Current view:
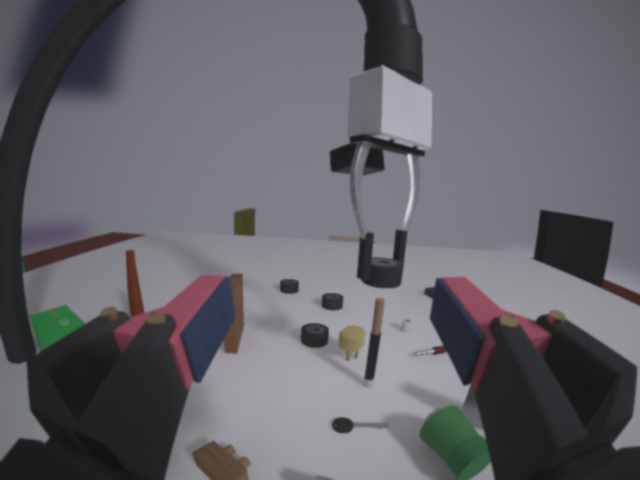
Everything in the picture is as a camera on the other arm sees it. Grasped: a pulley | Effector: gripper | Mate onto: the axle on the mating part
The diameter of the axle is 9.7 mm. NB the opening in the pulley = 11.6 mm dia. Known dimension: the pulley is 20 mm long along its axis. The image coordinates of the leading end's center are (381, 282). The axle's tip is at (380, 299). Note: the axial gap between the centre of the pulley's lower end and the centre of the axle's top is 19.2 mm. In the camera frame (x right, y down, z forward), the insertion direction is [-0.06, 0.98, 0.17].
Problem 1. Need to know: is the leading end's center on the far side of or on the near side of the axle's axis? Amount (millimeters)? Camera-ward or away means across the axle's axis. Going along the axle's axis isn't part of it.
Hard to tell from this view: probably between 10.0 mm to the near side and 2.0 mm to the far side. I'd look again from closer, or from another side.
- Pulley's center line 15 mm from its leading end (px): (382, 267)
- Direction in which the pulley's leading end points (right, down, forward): [-0.06, 0.98, 0.17]
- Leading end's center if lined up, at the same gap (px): (382, 281)
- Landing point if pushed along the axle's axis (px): (379, 300)
